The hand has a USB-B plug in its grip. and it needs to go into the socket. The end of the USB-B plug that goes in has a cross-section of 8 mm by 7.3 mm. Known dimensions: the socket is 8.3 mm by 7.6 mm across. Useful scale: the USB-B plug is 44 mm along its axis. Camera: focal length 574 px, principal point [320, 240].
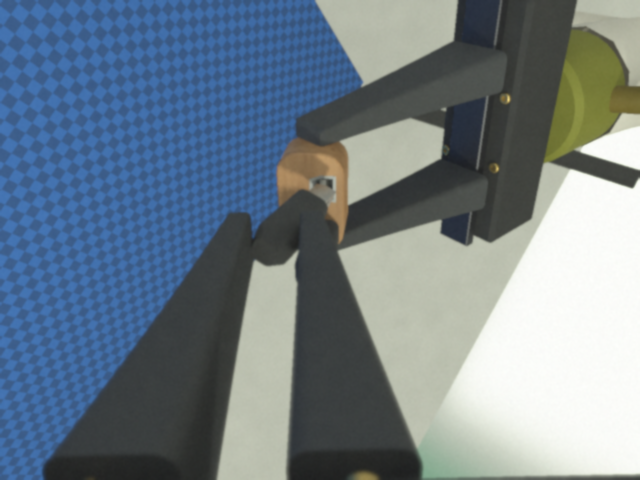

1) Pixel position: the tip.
[323, 195]
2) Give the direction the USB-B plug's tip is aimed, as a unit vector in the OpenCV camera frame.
[0.38, -0.43, 0.82]
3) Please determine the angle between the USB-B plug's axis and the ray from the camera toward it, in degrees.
31.8°
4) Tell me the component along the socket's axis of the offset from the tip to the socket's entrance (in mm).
9 mm
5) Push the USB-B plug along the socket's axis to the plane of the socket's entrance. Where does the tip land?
[326, 184]
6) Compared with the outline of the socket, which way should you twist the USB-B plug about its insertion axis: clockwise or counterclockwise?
Twist it counterclockwise.
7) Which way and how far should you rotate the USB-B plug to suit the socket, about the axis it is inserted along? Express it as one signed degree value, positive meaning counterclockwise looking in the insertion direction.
+23.0°
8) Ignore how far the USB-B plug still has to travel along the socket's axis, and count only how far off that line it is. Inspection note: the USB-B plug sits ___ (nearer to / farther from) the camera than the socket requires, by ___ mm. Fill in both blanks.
Nearer to, 2 mm
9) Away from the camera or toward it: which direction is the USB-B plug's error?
Toward the camera.
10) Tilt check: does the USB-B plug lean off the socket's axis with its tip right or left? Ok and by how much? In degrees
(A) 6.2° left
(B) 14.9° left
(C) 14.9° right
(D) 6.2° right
C
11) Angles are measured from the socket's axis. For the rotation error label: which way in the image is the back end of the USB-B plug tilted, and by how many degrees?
Left, 14.9°
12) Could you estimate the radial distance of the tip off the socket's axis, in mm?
2 mm
